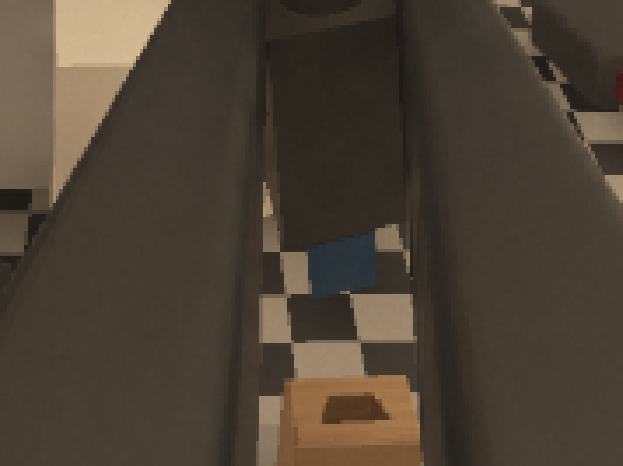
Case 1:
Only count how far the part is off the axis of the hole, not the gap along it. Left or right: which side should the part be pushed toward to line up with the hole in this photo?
right
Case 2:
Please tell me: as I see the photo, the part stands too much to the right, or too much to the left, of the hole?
Too much to the left
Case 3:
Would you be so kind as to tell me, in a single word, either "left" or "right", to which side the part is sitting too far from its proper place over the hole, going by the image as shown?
left
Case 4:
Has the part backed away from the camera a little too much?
Yes
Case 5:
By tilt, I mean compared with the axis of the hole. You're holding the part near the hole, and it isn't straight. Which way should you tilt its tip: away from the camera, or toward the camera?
toward
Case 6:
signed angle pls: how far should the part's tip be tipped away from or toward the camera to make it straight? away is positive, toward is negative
-14°
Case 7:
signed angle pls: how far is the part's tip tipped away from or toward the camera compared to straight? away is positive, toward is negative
+14°
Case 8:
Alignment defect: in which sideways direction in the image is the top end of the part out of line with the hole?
Left
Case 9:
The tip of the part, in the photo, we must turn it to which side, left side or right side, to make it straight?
left
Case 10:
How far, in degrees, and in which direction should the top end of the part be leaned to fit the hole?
6° to the right
